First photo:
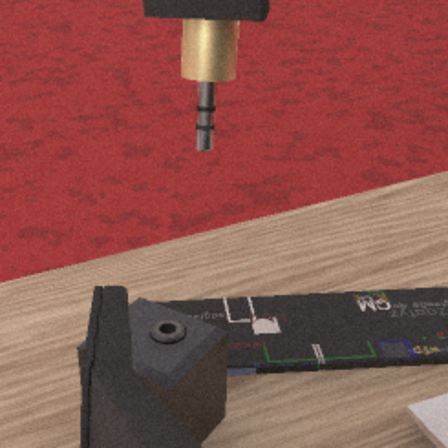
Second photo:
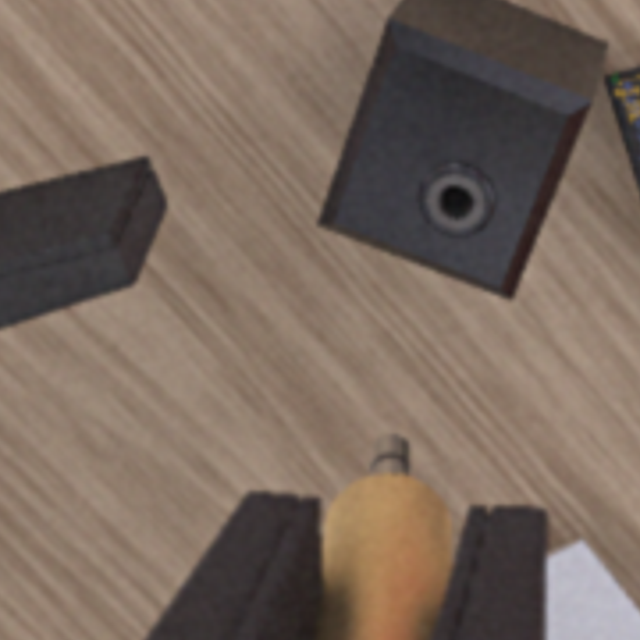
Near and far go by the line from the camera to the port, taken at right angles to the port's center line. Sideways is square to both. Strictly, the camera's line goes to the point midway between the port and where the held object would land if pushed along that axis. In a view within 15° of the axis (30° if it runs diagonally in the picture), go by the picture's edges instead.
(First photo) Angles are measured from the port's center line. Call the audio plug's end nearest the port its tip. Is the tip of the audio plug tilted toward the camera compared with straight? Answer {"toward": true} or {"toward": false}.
{"toward": true}

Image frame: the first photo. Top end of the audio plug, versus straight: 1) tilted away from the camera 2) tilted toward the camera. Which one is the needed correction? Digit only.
2

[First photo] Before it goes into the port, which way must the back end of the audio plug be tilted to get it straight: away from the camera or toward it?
The back end must be tilted 9° toward the camera.

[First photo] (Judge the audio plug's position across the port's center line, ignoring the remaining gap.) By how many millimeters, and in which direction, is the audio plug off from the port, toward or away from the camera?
1.4 mm toward the camera

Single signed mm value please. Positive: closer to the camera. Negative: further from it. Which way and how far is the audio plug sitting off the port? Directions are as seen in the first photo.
1.4

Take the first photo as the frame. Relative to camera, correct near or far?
Far

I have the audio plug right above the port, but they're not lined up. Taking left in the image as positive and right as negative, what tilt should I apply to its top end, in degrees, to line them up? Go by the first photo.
3°

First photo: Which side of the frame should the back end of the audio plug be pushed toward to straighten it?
Left

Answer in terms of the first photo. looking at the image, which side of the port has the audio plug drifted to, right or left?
right

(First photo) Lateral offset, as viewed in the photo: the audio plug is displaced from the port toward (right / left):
Right

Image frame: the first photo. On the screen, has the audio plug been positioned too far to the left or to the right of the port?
It has been positioned too far to the right.
